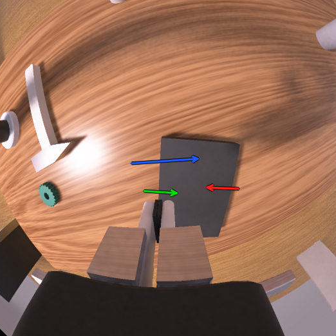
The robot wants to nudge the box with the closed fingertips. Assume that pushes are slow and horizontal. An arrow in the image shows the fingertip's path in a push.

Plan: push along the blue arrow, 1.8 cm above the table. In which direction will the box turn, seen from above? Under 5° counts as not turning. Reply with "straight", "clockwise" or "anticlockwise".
clockwise
